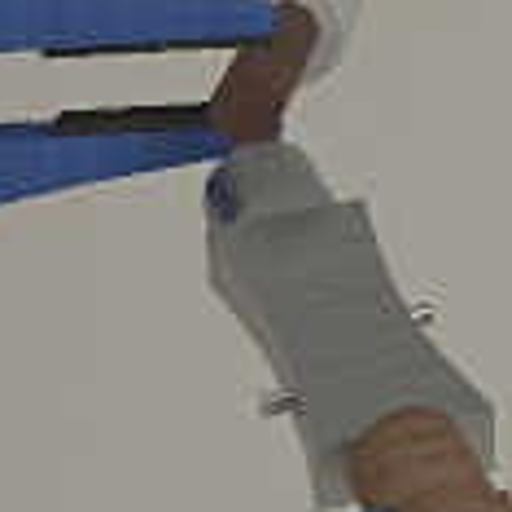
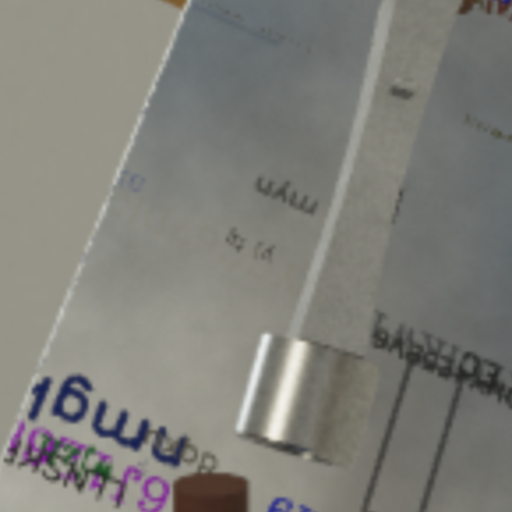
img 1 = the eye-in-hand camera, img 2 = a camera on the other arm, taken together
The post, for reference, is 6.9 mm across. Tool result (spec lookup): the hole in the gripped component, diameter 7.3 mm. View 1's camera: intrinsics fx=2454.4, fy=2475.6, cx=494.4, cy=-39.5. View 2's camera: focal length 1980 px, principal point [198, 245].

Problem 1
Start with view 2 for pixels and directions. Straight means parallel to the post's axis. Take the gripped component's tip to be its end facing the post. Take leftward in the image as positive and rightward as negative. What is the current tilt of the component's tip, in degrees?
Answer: 16.6°

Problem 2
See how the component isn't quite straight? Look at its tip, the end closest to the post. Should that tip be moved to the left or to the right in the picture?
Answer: Right

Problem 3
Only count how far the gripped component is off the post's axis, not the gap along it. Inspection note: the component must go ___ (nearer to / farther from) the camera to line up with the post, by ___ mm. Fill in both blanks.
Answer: Nearer to, 1.3 mm

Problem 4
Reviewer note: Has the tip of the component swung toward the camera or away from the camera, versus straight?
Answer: The tip has swung 20.4° toward the camera.

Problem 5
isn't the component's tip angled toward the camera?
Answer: yes

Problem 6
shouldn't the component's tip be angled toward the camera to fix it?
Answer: no

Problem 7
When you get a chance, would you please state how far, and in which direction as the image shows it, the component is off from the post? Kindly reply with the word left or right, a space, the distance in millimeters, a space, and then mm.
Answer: right 7.4 mm

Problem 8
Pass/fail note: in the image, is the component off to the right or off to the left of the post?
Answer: Off to the right
